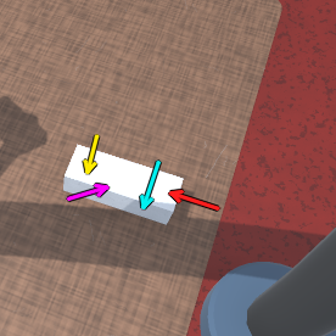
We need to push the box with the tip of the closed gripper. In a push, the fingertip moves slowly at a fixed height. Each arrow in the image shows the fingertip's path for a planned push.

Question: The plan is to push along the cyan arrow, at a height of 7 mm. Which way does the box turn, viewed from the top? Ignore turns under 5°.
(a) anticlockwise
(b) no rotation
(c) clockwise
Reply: c
